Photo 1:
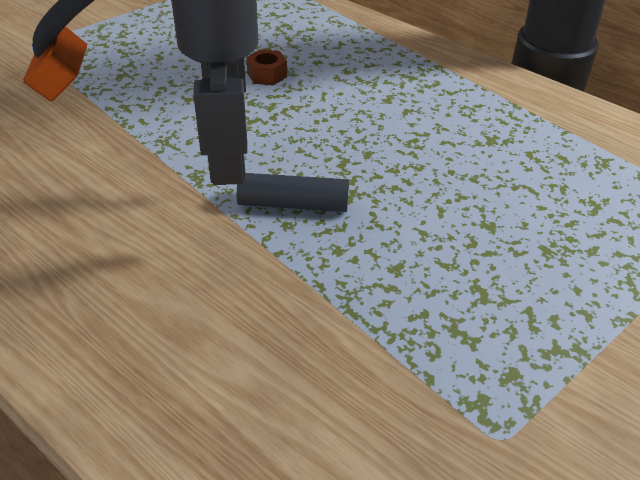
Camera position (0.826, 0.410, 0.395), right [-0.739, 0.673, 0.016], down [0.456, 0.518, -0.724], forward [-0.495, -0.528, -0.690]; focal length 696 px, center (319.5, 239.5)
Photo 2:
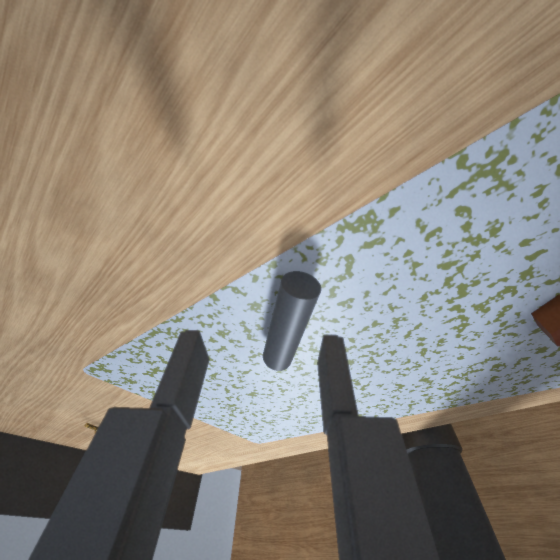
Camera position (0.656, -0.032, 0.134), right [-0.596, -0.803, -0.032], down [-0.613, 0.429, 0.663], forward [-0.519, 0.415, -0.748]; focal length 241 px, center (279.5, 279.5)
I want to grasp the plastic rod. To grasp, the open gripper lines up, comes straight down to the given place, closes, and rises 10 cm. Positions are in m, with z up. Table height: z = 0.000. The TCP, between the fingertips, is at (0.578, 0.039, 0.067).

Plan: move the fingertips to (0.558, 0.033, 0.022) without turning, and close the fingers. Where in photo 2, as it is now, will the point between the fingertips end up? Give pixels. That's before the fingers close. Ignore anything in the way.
(295, 300)

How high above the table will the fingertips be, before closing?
0.022 m

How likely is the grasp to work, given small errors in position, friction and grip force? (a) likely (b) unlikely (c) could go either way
b

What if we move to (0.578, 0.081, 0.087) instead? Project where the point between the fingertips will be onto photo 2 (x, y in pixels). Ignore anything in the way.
(196, 406)

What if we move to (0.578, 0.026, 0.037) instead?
(285, 294)
